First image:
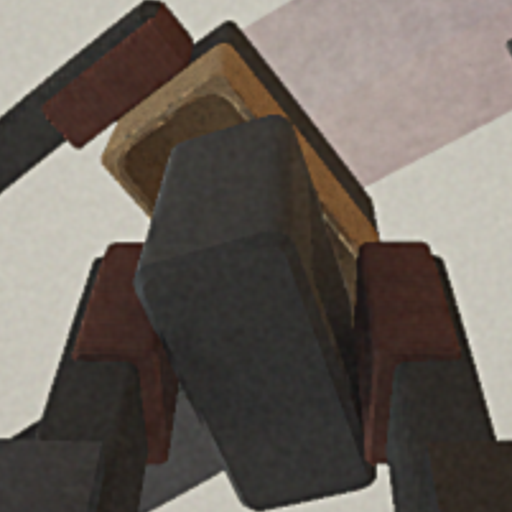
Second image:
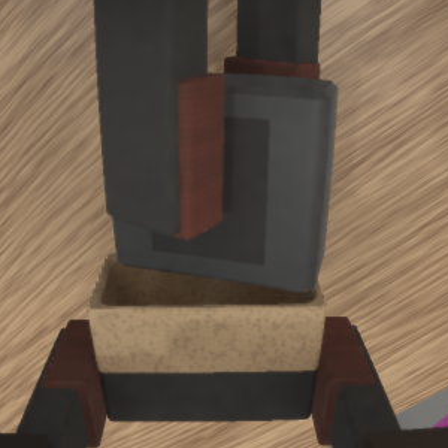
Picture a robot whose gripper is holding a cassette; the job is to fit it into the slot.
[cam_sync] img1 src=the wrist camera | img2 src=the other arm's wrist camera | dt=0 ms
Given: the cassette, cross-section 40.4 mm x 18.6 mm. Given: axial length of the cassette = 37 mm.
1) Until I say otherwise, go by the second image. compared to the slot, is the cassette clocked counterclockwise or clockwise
clockwise
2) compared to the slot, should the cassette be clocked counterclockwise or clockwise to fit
counterclockwise
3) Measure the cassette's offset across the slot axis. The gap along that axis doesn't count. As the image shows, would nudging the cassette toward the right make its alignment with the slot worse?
Yes
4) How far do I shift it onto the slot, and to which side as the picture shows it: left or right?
3 mm to the left
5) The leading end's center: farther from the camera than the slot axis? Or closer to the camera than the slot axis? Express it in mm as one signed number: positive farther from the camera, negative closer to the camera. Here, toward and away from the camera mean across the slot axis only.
2
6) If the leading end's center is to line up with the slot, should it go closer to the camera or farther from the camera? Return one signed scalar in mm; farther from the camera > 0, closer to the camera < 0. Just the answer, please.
-2
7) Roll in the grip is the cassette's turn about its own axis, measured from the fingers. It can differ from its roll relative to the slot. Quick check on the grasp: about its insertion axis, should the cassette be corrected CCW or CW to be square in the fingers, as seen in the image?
CW
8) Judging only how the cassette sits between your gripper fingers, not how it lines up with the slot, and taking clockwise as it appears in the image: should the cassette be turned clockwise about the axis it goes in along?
Yes
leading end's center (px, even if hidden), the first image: [270, 242]
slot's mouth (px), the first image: [248, 225]
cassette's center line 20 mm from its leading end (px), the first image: [267, 316]
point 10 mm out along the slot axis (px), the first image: [246, 258]
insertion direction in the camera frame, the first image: [0.04, -0.47, 0.88]
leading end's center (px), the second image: [221, 259]
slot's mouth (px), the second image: [206, 276]
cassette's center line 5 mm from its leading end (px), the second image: [221, 237]
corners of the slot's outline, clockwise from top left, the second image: [113, 256], [300, 253], [316, 301], [97, 304]
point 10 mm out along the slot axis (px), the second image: [205, 231]
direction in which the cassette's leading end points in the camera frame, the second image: [0.01, 0.82, 0.57]
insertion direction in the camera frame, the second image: [0.01, 0.82, 0.57]
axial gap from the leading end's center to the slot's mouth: 3 mm
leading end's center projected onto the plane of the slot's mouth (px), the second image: [221, 271]
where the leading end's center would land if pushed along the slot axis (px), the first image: [270, 233]
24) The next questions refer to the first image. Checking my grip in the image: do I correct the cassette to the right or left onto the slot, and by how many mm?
Left, 3 mm
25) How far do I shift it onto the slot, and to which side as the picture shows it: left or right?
3 mm to the left
